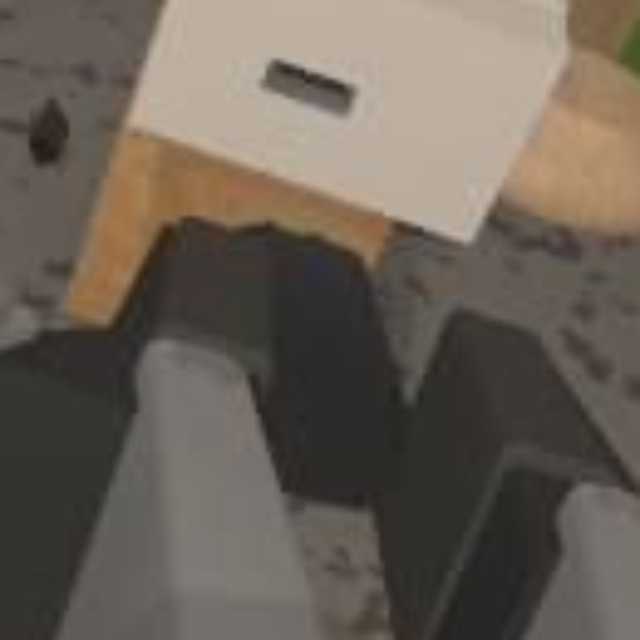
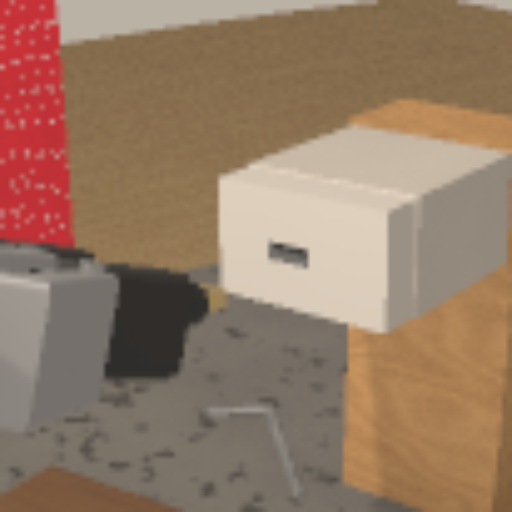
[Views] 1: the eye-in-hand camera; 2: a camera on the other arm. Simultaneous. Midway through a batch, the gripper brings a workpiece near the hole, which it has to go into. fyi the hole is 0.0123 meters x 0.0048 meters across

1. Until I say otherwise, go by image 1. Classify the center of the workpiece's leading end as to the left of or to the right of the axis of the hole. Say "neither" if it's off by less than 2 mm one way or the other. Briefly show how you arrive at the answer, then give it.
Tip at (283,226), hole at (309,88)
Gap along the axis ≈ 34.2 mm
Pushed straight in, it lands at (309,88)
Its miss has a component of 0.1 px left
Scale that way ≈ 7.55 px/mm
Offset = 0.1 / 7.55 = 0.0 mm
Answer: neither
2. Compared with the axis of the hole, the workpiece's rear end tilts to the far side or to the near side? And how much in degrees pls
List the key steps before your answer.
Tip at (283,226)
50 mm back along its center line: (327,465)
If it were straight, that would be at (226,527)
The difference has a component of 70.5 px to the near side
At about 8.45 px/mm, that's 70.5 / 8.45 = 8.3 mm
Its rear end leans asin(8.3 / 50) = 10° that way, so its tip points to the far side
Answer: near side, 10°
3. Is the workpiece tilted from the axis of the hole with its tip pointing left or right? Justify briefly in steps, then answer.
Tip at (283,226)
50 mm back along its center line: (327,465)
If it were straight, that would be at (226,527)
The difference has a component of 86.3 px right
At about 11.5 px/mm, that's 86.3 / 11.5 = 7.5 mm
Its rear end leans asin(7.5 / 50) = 9° that way, so its tip points left
Answer: left
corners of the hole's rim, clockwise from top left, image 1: (271,57), (359,88), (346,118), (259,87)
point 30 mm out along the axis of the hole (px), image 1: (286,206)
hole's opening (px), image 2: (287,254)
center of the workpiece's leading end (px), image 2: (204,293)
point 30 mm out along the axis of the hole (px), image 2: (215,288)
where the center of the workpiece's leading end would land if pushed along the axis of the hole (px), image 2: (287,254)
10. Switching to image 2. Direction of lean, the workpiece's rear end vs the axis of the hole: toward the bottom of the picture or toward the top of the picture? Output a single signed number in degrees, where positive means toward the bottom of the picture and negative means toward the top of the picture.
-6
